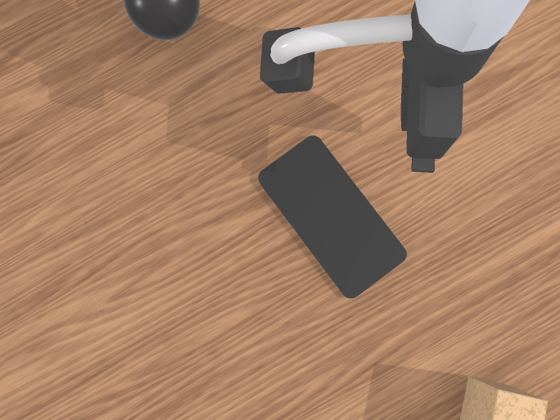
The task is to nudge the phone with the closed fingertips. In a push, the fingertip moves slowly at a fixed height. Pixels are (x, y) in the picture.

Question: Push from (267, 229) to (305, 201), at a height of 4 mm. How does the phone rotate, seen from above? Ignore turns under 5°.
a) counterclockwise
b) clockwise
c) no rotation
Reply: b
